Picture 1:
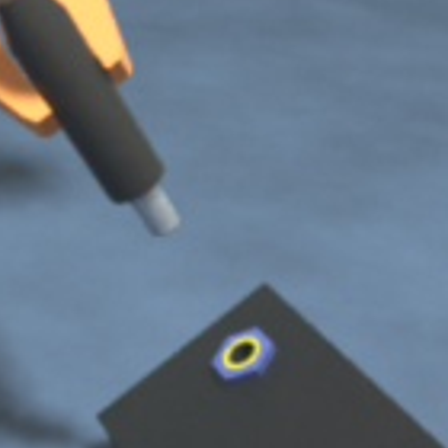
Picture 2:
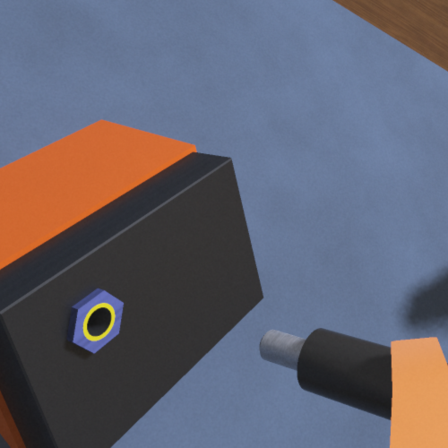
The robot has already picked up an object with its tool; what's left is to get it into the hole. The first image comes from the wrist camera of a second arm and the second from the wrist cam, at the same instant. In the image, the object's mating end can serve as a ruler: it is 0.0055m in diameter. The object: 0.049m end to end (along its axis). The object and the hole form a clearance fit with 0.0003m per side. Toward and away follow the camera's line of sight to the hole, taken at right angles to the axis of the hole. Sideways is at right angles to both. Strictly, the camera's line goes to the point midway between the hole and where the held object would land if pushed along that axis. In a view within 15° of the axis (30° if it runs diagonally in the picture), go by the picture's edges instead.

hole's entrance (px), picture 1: (241, 353)
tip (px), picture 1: (166, 228)
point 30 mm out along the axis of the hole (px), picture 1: (167, 247)
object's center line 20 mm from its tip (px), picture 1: (109, 139)
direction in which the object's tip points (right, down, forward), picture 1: [0.49, 0.61, 0.62]
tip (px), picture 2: (265, 343)
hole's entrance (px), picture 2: (99, 321)
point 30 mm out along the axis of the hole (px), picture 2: (205, 363)
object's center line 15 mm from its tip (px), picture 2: (334, 365)
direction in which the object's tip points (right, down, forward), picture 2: [-0.84, -0.06, 0.54]
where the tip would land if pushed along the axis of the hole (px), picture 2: (127, 295)
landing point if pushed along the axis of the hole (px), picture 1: (263, 369)

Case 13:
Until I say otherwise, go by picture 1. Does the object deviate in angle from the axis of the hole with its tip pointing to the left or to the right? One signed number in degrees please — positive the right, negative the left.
-2

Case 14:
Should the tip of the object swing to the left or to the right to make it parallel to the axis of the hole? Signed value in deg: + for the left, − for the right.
-2

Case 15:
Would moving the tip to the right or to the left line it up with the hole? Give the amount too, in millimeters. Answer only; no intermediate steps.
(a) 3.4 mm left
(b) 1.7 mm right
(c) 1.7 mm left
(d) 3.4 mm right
c

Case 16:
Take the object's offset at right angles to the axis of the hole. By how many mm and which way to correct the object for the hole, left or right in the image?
1.7 mm left

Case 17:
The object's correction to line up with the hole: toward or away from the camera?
Away
